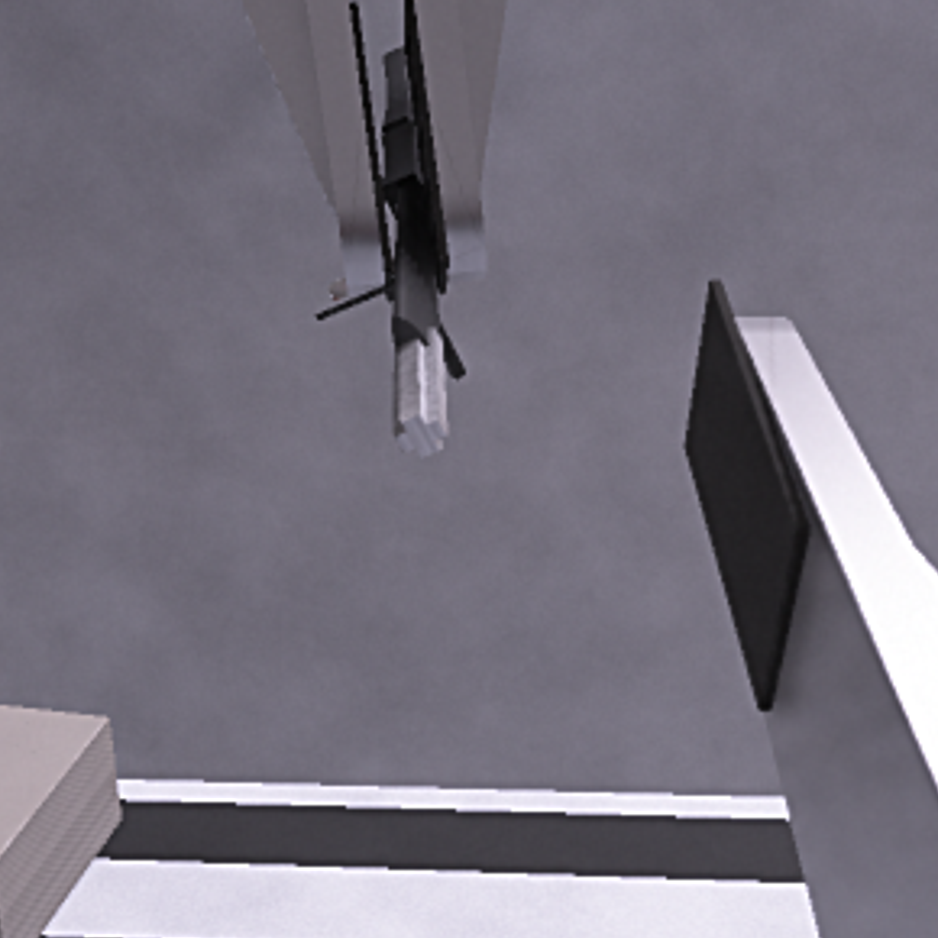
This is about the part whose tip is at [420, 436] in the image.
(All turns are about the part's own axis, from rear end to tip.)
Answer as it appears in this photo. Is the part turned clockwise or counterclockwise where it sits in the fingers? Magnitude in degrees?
counterclockwise, 19 degrees

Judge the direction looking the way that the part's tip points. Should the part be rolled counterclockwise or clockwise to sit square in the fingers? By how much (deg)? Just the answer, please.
counterclockwise, 19 degrees

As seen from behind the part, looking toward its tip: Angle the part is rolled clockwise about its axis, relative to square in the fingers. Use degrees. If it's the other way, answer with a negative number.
+19

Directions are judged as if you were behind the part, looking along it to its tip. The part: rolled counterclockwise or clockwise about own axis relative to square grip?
clockwise
